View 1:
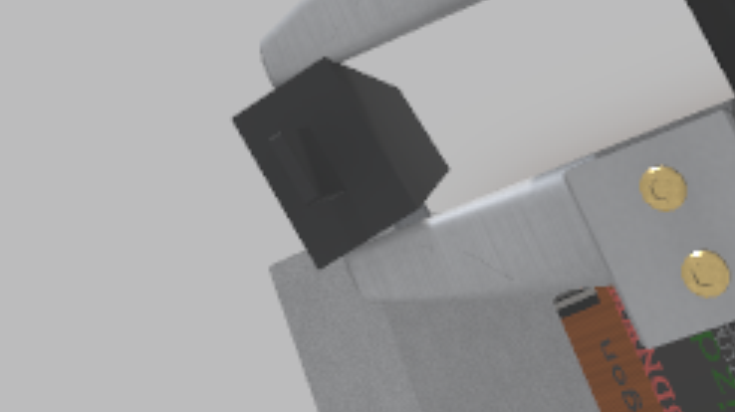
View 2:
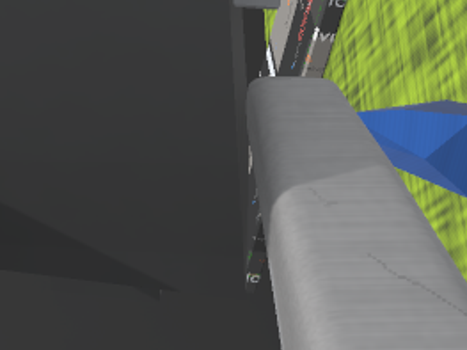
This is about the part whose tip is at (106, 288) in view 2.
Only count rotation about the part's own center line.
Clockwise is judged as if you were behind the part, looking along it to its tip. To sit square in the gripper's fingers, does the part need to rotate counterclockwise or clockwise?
Counterclockwise
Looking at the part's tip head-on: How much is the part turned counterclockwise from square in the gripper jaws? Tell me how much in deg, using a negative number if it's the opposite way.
9
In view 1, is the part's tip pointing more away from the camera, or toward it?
Toward
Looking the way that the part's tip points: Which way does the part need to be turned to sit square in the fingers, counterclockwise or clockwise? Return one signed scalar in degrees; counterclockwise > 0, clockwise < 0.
9
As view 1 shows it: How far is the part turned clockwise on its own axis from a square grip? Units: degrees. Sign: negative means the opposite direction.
-9
